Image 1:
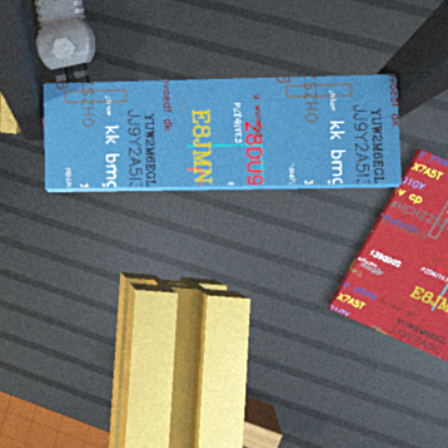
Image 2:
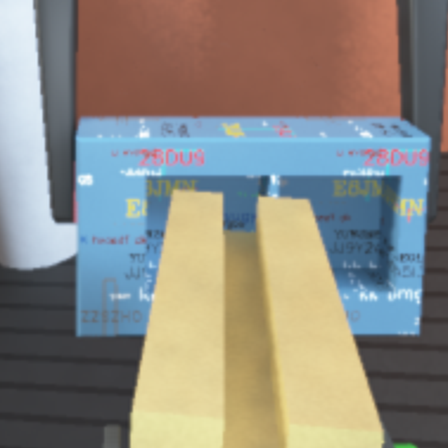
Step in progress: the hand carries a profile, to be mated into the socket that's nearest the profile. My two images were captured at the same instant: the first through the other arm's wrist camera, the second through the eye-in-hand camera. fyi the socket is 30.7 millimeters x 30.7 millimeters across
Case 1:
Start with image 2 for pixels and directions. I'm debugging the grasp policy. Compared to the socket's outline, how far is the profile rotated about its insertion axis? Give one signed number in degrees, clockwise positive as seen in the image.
3°
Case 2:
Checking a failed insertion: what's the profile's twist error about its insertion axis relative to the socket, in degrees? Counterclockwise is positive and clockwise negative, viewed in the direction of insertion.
-3°
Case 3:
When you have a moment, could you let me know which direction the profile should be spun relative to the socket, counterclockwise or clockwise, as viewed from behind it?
Counterclockwise
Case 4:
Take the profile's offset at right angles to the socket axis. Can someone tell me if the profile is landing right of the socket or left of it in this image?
It's landing right of it.
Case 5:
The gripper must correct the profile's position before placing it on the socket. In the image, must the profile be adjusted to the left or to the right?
To the left
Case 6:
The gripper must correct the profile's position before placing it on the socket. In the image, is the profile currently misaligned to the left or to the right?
To the right
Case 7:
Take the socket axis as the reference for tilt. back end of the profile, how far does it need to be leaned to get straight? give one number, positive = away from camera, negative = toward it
+2°
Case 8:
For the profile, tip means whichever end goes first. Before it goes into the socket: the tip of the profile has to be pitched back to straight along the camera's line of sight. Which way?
Toward the lens
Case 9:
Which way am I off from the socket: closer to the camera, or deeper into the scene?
Closer to the camera.
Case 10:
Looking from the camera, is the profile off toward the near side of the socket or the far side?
Near side
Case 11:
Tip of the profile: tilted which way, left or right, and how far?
5° to the right
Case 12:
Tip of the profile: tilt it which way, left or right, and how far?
5° to the left
